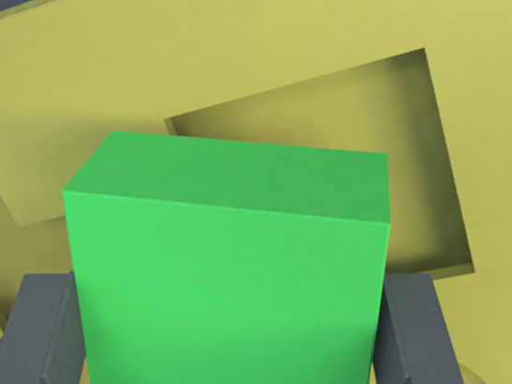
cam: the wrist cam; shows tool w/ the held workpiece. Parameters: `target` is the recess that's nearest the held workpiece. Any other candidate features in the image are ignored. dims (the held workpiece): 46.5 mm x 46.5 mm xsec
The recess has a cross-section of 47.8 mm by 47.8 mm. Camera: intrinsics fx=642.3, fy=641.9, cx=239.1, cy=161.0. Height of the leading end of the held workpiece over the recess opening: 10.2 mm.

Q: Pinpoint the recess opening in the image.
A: [323, 198]
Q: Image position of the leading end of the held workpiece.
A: [244, 254]
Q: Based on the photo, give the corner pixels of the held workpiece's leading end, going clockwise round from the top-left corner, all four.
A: [113, 129], [387, 152], [361, 364], [133, 333]
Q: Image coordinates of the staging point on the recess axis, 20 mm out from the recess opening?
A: [321, 261]
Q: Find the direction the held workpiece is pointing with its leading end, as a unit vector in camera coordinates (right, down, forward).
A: [0.18, -0.46, 0.87]
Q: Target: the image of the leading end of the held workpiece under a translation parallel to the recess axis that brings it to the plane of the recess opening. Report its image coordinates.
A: [251, 223]
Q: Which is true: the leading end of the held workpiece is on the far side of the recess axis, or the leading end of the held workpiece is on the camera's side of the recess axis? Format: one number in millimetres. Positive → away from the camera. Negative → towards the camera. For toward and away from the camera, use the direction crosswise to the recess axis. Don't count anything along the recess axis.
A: 8.0
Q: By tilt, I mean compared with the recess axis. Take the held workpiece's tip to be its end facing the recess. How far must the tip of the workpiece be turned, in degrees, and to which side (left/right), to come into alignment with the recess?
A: 3 degrees, left
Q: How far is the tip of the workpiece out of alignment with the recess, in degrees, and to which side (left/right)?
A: 3 degrees, right
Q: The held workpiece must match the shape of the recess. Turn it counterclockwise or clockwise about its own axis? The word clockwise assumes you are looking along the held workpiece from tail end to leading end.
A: Counterclockwise
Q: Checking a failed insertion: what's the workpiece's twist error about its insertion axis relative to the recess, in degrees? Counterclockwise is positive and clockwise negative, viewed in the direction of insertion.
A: -19°
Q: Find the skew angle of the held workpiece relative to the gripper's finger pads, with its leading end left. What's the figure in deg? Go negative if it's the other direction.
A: -10
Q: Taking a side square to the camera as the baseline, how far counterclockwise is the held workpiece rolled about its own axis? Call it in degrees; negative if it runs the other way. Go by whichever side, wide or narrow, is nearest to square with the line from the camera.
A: 13
